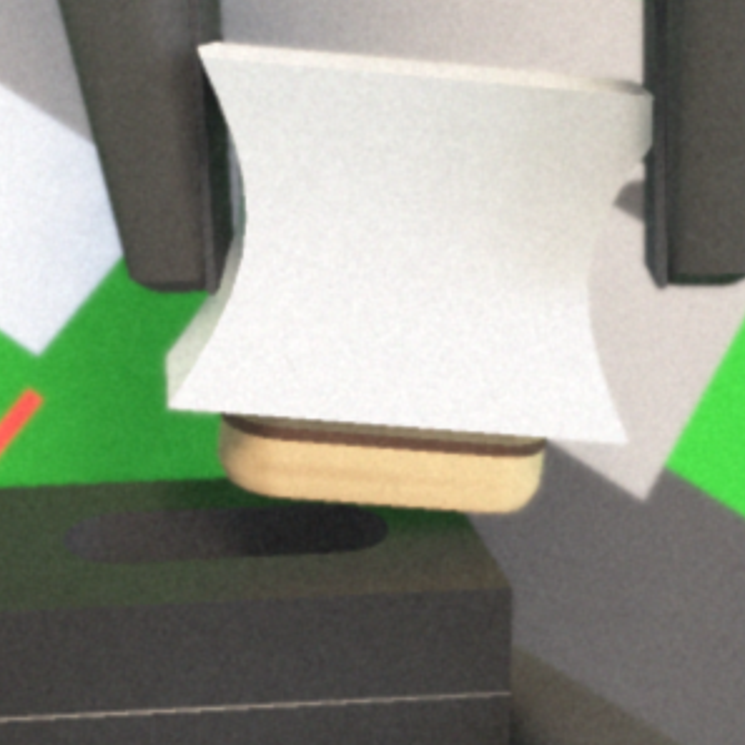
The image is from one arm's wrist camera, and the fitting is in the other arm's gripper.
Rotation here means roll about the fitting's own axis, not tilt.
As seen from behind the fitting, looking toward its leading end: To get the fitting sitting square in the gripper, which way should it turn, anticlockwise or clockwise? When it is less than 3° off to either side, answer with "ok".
Clockwise
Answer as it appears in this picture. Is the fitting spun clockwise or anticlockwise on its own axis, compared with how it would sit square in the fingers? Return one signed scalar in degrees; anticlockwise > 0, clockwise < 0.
15
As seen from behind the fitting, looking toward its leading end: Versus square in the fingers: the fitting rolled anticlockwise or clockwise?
Anticlockwise
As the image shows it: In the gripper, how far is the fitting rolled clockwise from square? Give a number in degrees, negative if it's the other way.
-15
